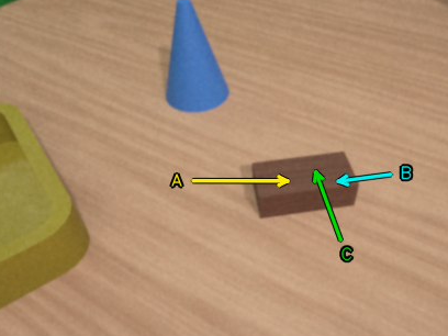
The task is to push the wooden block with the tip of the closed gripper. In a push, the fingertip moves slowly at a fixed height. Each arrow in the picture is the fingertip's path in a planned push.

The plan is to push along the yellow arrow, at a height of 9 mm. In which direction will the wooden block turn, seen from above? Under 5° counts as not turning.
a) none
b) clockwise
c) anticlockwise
a
